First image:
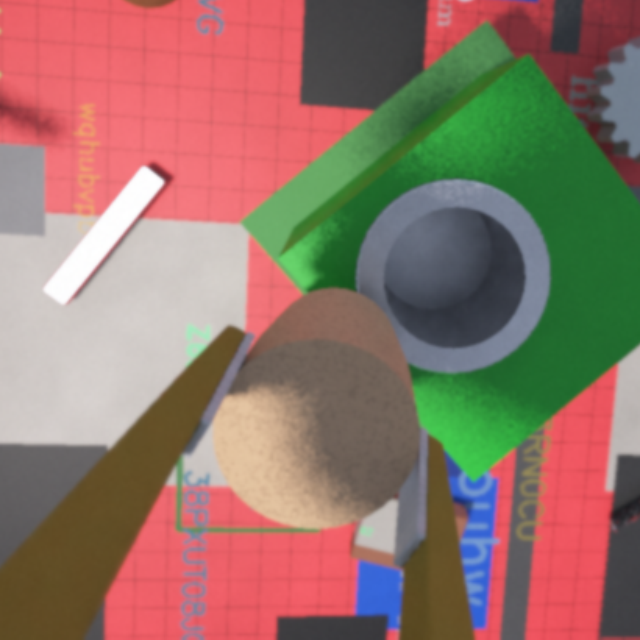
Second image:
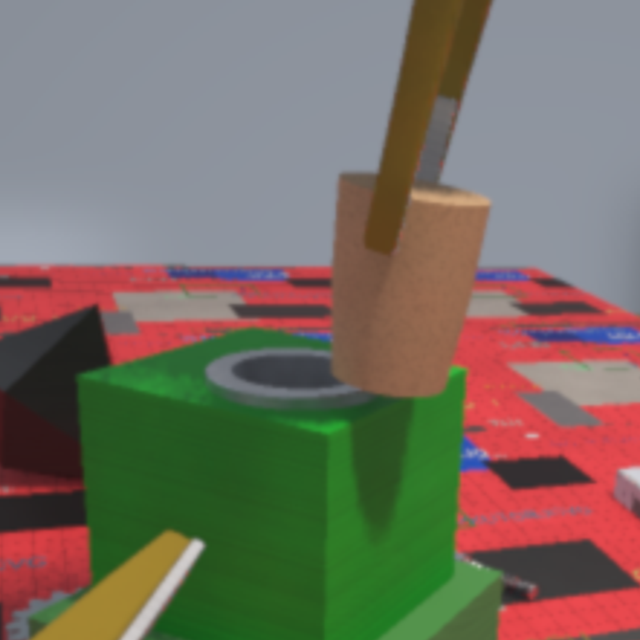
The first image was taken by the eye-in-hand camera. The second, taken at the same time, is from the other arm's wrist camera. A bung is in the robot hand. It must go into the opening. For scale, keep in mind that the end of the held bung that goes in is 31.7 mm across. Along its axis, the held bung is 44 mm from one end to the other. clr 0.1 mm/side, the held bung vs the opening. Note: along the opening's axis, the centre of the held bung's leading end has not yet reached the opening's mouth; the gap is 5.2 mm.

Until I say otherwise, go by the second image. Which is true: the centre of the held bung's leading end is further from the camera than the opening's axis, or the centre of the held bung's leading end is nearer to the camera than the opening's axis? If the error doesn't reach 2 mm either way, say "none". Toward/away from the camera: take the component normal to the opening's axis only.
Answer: nearer
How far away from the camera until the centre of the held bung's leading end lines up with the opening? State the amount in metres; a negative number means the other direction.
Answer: 0.021
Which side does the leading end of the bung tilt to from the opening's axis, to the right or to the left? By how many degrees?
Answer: left, 6°
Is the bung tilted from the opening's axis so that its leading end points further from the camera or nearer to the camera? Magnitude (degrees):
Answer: further, 1°
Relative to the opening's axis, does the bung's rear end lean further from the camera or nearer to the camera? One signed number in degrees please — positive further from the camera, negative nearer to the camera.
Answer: -1
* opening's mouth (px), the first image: (455, 278)
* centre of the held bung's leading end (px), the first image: (334, 348)
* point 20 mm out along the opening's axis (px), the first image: (469, 295)
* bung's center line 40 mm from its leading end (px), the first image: (319, 427)
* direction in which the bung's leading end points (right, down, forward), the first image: [-0.08, -0.24, 0.97]
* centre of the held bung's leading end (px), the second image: (388, 377)
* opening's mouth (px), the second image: (297, 370)
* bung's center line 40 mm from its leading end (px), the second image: (413, 205)
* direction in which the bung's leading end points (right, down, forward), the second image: [-0.18, 0.91, 0.37]
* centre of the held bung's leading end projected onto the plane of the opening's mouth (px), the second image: (387, 398)
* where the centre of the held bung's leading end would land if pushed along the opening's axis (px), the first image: (334, 342)
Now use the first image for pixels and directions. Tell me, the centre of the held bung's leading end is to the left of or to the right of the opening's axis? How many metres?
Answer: left, 0.027 m
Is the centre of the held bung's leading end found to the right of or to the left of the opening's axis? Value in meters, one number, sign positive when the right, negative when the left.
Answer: -0.027
